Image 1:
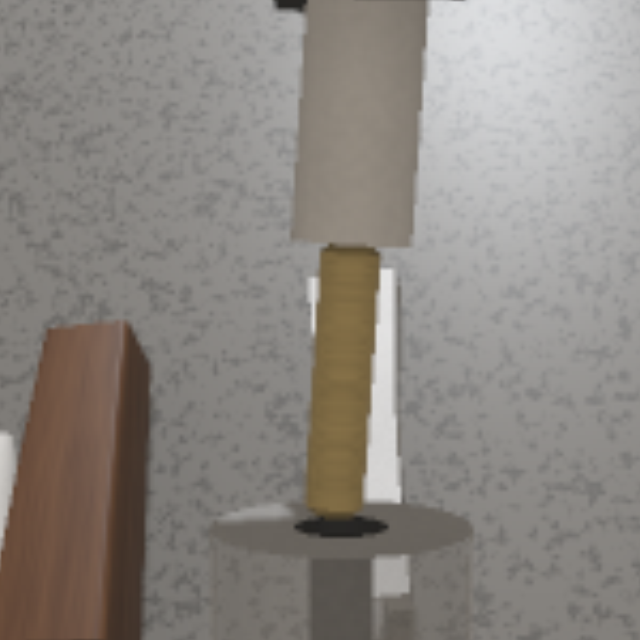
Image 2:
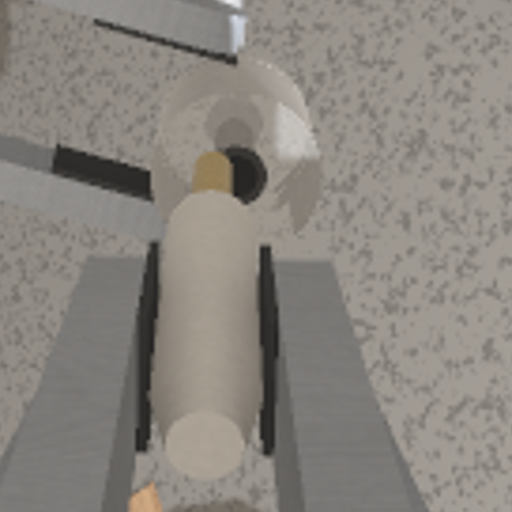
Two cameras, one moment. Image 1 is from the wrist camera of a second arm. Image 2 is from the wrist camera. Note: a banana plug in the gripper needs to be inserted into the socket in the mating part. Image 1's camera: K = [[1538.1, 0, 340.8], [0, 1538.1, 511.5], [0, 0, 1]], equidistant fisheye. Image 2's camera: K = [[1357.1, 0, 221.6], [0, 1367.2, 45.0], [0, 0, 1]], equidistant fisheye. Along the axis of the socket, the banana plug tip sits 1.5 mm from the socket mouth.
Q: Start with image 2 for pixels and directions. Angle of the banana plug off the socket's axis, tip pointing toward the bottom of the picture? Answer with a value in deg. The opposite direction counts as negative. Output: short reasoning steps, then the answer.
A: Tip at [212, 168]
50 mm back along its center line: [205, 400]
If it were straight, that would be at [208, 355]
The difference has a component of 45.5 px toward the bottom of the picture
At about 13.36 px/mm, that's 45.5 / 13.36 = 3.4 mm
Its tail end leans asin(3.4 / 50) = 4° that way, so its tip points toward the top of the picture
Final answer: -4

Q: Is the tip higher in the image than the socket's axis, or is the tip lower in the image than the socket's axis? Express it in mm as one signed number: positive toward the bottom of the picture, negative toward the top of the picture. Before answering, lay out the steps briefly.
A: Tip at [212, 168], socket at [236, 176]
Gap along the axis ≈ 1.5 mm
Pushed straight in, it lands at [212, 164]
Its miss has a component of 12.3 px toward the top of the picture
Scale that way ≈ 9.29 px/mm
Offset = 12.3 / 9.29 = 1.3 mm
Final answer: -1.3
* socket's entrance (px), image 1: [341, 526]
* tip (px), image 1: [333, 514]
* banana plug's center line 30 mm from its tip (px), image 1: [363, 61]
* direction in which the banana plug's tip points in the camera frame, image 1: [-0.07, 0.98, 0.20]
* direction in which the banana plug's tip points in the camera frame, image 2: [0.00, -0.23, 0.97]
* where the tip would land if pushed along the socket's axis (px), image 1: [333, 536]

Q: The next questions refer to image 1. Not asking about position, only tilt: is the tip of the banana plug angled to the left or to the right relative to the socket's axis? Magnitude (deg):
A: left, 4°
